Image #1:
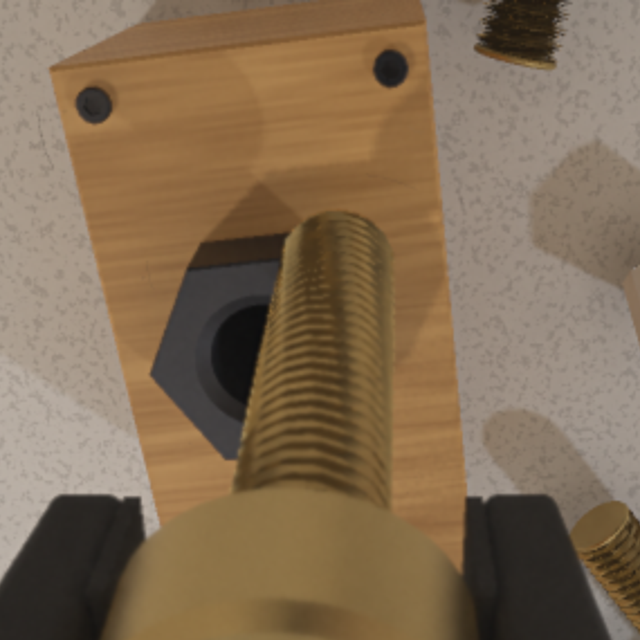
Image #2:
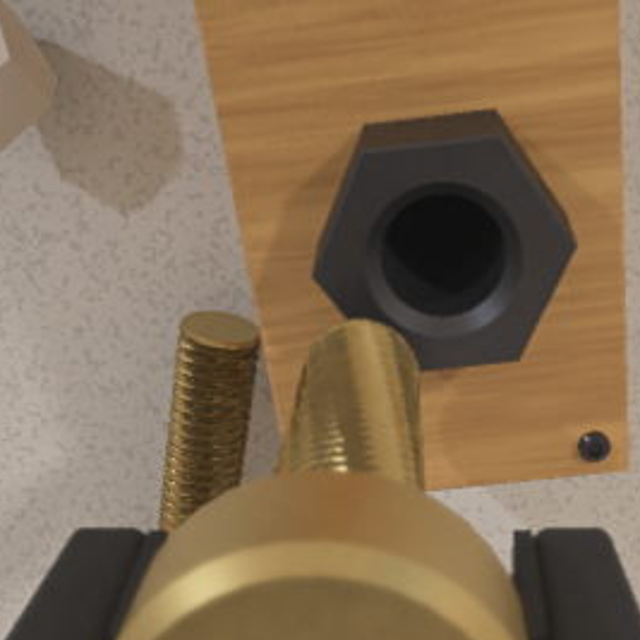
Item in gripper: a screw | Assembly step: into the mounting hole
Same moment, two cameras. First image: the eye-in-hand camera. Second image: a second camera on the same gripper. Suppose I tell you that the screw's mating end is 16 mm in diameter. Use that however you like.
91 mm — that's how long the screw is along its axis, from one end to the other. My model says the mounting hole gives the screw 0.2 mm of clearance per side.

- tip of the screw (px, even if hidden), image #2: (361, 375)
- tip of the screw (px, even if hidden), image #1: (338, 262)
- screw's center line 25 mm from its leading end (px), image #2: (354, 436)
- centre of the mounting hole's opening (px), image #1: (265, 363)
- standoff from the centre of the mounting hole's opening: 1.1 mm
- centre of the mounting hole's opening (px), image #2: (443, 262)
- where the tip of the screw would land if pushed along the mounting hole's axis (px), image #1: (338, 259)
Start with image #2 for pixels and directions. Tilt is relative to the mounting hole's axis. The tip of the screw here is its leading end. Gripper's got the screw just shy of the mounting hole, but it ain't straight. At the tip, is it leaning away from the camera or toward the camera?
Away
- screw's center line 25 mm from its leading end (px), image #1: (328, 347)
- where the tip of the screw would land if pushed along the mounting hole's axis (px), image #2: (361, 372)
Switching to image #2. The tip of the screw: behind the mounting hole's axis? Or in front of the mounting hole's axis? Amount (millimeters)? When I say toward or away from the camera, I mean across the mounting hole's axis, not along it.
behind, 15.6 mm
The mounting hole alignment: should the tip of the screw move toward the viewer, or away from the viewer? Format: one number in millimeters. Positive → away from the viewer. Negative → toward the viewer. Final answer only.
-15.6
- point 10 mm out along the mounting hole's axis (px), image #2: (445, 289)
